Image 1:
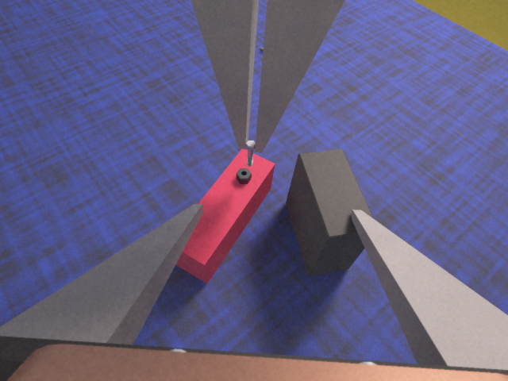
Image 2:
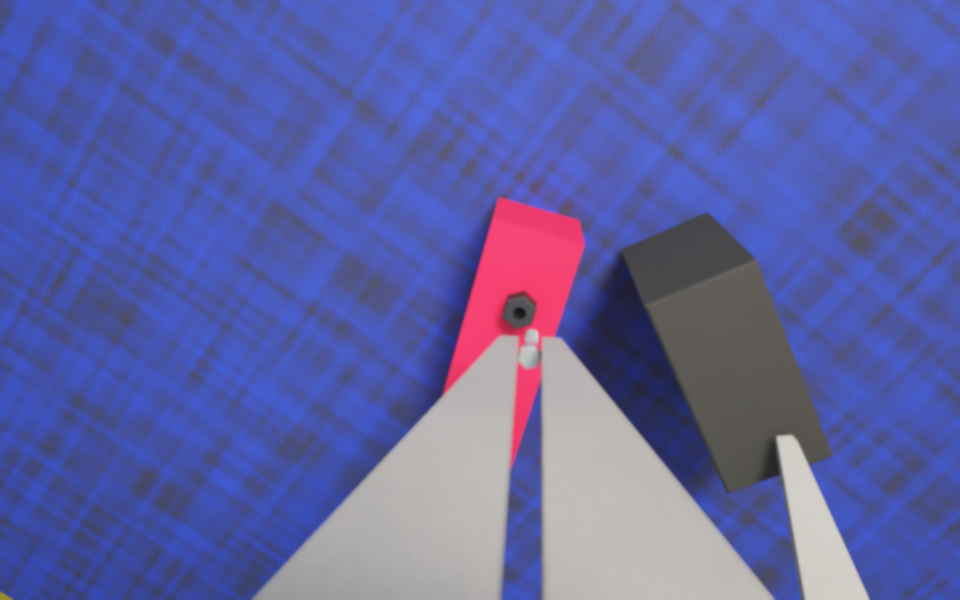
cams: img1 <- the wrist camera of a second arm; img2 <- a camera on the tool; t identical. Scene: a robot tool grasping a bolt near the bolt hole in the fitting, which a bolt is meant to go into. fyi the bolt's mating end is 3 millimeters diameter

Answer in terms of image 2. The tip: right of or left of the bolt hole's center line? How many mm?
3.2 mm right
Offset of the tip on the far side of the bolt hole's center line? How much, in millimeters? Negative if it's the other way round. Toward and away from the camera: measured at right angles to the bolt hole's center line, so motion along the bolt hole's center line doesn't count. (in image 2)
+1.4
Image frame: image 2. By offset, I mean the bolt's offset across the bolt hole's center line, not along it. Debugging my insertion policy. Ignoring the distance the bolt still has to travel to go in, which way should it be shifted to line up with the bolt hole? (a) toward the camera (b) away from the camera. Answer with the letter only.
a
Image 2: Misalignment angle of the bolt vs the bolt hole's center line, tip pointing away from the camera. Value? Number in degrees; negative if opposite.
+3
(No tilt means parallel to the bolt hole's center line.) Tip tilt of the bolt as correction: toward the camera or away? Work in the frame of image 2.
As correction, the tip should be tilted 3° toward the camera.
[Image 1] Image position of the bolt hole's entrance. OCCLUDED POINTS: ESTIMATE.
(244, 173)
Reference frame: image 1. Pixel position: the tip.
(249, 164)
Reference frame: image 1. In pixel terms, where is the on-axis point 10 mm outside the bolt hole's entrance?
(244, 162)
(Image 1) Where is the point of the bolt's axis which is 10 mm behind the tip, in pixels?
(250, 151)
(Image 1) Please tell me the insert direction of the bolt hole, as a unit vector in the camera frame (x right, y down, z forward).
[-0.06, 0.56, 0.83]
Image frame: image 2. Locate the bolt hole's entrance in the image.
(519, 313)
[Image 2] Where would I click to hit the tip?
(531, 335)
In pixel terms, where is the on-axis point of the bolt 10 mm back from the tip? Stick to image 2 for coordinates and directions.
(530, 349)
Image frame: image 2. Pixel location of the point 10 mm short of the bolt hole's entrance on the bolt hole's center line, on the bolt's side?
(518, 327)
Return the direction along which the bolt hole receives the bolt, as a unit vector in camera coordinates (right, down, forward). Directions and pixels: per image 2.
[0.07, -0.31, 0.95]
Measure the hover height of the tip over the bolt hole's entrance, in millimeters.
10.7
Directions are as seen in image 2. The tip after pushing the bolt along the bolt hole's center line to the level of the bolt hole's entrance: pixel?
(532, 319)
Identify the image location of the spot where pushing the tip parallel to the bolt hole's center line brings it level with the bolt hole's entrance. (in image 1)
(248, 176)
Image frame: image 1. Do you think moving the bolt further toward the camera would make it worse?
Yes
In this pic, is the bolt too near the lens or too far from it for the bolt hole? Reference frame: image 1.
Too near
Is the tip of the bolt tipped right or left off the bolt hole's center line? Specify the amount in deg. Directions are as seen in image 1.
1° right
